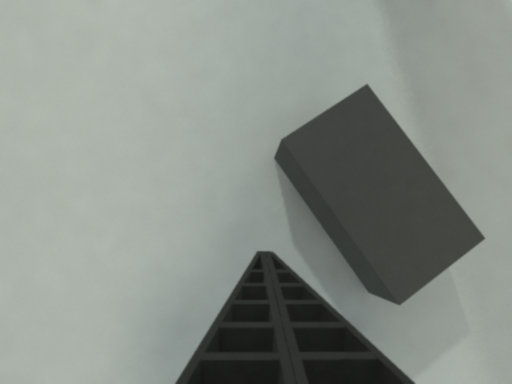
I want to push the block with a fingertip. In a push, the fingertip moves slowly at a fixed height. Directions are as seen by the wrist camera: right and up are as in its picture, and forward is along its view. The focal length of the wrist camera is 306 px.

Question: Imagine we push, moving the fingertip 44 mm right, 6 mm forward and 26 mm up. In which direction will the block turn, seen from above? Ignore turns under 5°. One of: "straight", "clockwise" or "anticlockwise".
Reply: straight

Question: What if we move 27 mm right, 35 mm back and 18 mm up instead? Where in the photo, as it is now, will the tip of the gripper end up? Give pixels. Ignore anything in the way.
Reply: [359, 222]

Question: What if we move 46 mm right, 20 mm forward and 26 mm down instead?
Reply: [359, 303]

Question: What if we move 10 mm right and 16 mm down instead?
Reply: [287, 297]
